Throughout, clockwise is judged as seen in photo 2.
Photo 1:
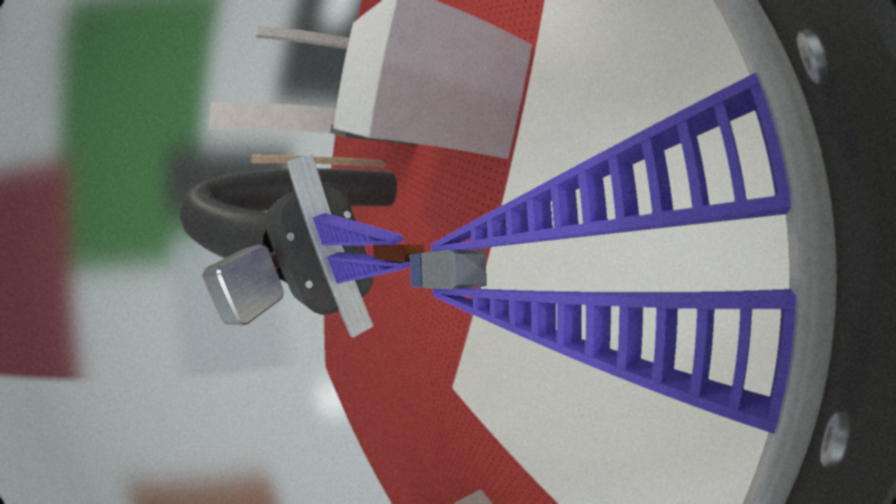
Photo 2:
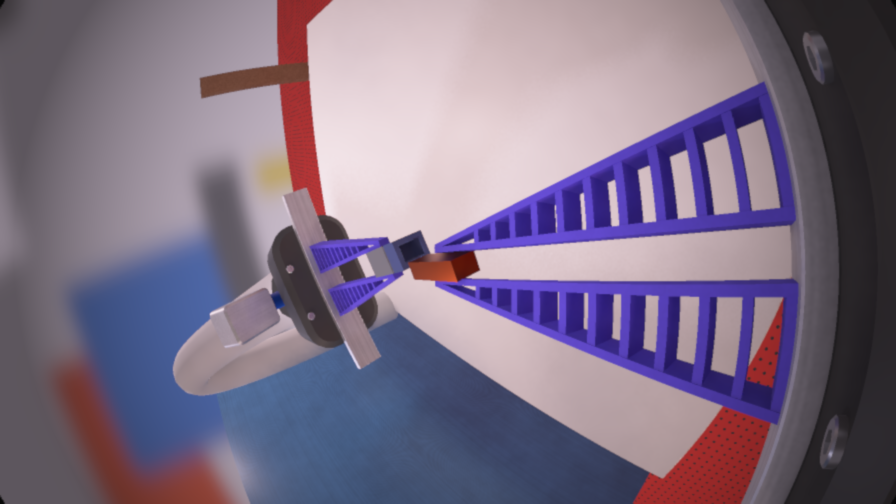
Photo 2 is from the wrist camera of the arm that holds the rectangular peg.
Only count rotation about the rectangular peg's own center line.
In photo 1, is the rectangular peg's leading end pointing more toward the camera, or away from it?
toward

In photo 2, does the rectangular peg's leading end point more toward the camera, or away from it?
away

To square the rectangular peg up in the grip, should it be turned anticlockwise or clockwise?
clockwise

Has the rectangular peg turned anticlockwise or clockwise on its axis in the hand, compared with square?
anticlockwise
